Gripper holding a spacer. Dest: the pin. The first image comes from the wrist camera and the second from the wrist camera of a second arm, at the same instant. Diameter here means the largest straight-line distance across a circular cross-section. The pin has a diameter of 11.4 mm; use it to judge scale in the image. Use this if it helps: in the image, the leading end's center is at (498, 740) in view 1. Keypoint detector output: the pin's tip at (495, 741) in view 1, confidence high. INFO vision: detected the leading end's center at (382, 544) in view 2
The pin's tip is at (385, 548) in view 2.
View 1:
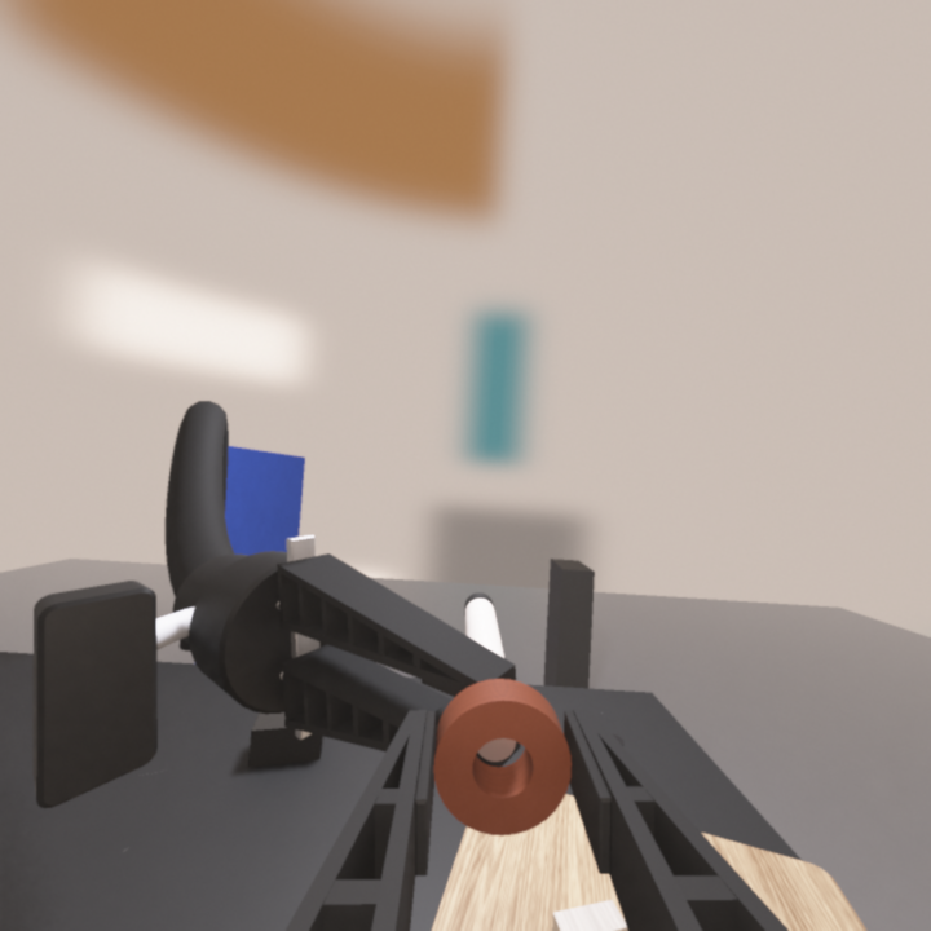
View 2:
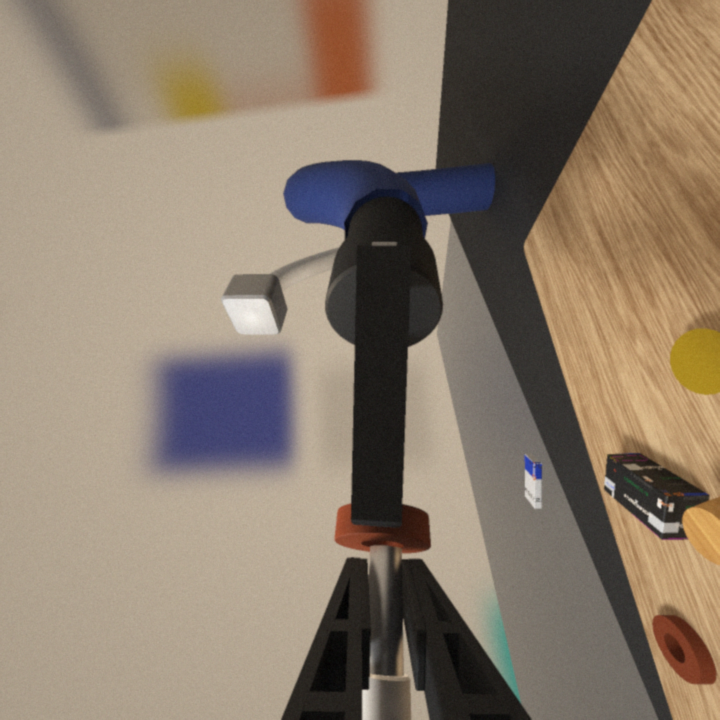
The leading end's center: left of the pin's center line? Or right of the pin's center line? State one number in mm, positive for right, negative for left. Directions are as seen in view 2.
-1

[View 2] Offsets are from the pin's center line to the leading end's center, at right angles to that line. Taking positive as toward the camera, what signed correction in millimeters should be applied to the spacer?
+1 mm

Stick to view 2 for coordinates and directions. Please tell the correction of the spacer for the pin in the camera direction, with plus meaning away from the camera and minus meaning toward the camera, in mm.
-1 mm
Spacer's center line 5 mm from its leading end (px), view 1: (500, 753)
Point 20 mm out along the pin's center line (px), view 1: (503, 805)
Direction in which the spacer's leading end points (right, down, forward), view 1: [-0.02, -0.02, 1.00]
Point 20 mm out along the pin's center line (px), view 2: (386, 490)
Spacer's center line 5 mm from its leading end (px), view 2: (382, 529)
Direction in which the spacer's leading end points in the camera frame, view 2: [-0.07, 0.75, -0.65]
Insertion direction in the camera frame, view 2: [-0.07, 0.76, -0.65]
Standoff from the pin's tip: 1 mm
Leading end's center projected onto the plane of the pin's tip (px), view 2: (382, 548)
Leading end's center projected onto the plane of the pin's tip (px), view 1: (498, 737)

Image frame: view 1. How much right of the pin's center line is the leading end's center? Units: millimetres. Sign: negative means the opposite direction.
+1

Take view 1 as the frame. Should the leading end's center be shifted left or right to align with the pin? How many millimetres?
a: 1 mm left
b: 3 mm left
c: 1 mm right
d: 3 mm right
a
